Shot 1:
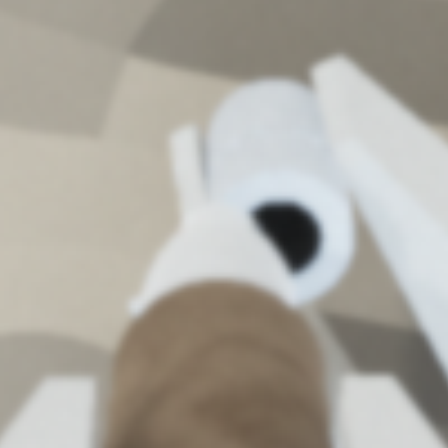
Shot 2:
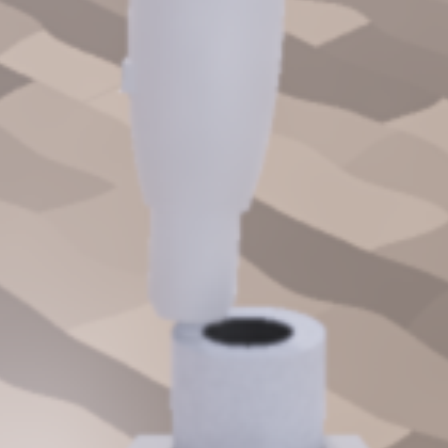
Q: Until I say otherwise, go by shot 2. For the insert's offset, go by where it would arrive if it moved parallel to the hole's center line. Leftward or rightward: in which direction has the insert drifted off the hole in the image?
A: Leftward
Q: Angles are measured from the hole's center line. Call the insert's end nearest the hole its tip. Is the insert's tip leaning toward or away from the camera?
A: It's leaning toward the camera.
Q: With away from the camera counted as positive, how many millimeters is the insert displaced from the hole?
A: 3 mm
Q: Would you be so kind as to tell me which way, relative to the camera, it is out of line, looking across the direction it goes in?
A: Away from the camera
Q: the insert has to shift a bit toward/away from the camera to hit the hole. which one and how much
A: toward, 3 mm
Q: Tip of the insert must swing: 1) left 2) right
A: 2
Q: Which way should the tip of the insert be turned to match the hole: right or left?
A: Right
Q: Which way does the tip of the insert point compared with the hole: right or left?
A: Left
